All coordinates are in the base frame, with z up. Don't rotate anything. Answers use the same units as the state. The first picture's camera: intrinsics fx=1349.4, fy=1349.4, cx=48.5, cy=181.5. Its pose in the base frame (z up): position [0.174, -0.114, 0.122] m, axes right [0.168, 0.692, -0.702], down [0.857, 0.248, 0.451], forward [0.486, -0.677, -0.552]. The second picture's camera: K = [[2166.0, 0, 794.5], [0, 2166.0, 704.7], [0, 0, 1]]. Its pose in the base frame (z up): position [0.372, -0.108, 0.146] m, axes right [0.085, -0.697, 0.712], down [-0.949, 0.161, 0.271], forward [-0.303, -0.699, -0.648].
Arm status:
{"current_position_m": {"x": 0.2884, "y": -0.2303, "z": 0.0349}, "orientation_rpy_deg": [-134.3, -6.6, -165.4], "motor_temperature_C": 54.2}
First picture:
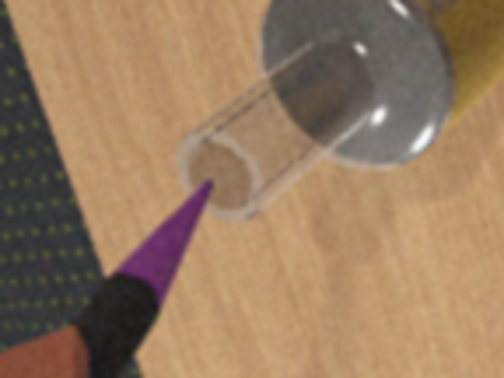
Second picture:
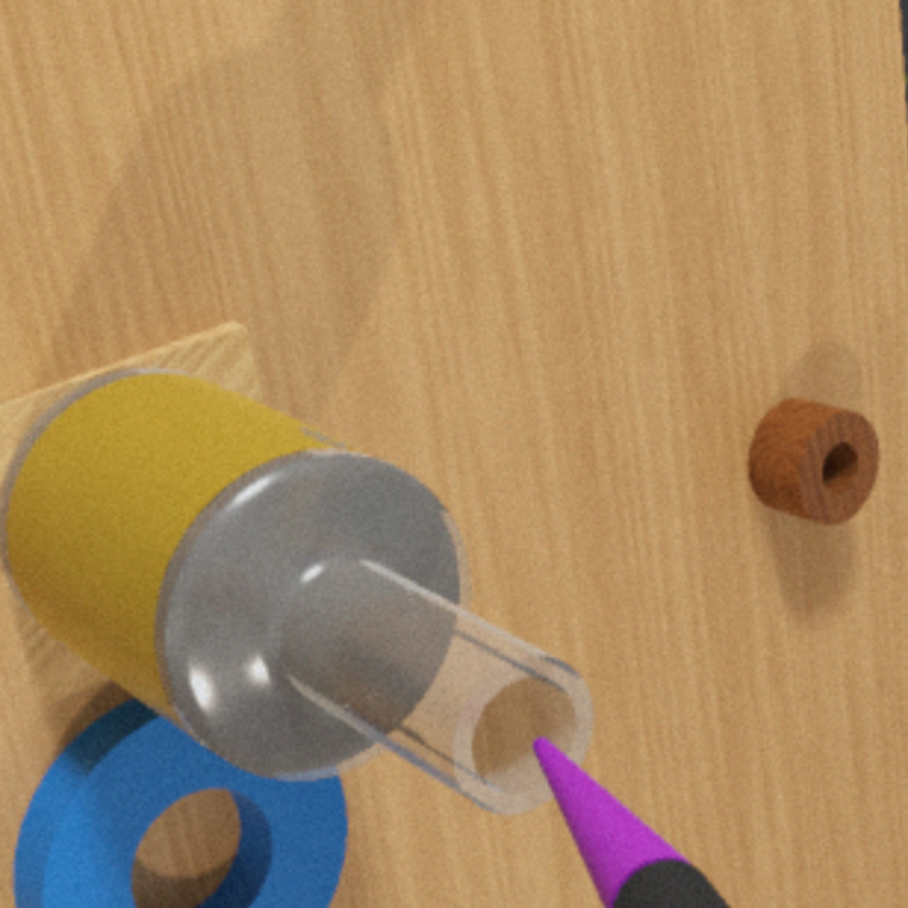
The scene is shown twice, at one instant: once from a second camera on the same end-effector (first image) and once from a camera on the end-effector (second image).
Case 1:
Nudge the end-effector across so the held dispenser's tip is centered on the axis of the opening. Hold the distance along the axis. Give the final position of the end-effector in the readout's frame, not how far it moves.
{"x": 0.2884, "y": -0.2304, "z": 0.0349}
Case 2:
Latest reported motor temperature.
54.2 C
